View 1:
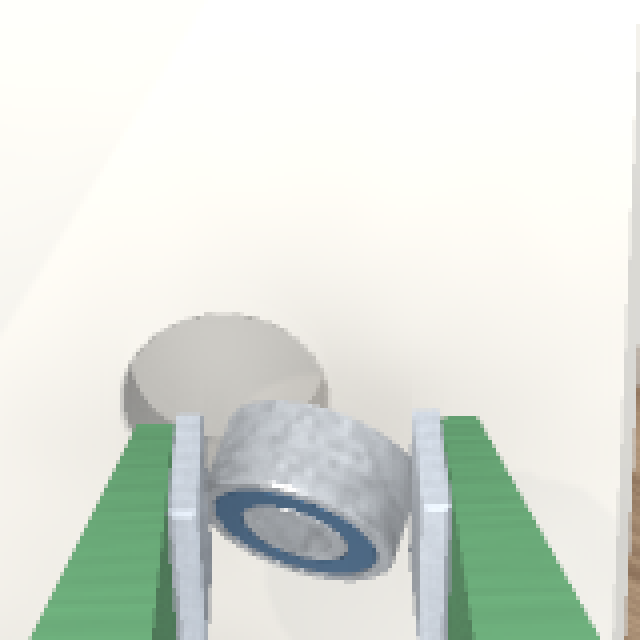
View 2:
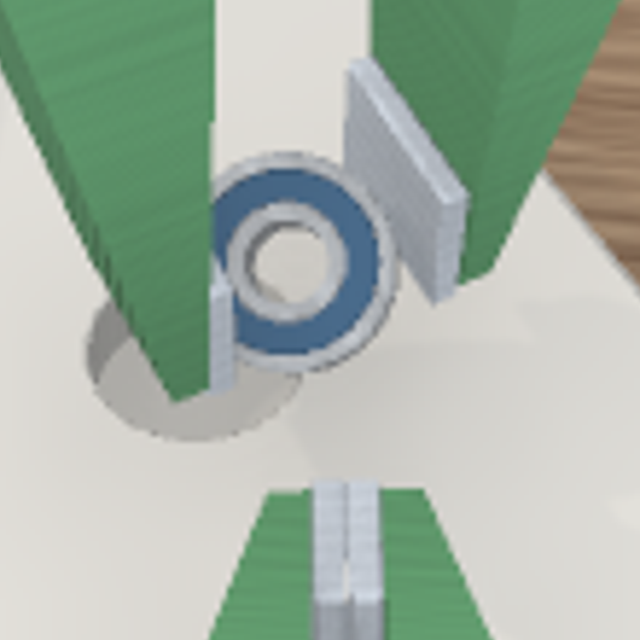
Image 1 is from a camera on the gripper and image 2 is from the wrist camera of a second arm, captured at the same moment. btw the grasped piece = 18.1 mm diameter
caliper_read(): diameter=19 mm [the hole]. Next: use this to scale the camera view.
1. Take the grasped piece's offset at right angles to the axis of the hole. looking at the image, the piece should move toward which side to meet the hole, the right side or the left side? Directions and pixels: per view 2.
the left side
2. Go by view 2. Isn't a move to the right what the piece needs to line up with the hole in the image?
No
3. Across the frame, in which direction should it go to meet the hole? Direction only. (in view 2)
left
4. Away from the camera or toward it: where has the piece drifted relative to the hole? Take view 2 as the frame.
Away from it
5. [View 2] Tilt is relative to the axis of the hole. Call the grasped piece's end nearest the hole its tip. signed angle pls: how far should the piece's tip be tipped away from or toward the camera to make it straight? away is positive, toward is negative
-33°
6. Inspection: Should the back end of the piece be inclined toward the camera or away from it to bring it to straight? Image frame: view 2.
The back end should be inclined 33° away from the camera.
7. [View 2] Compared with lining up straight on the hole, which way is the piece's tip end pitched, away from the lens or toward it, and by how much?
Away from the lens, 33°
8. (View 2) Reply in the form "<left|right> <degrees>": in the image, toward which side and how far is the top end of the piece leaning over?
left 6
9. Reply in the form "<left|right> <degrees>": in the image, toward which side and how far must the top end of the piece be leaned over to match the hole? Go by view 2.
right 6
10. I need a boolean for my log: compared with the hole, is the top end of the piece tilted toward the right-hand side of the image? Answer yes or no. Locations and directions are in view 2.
no
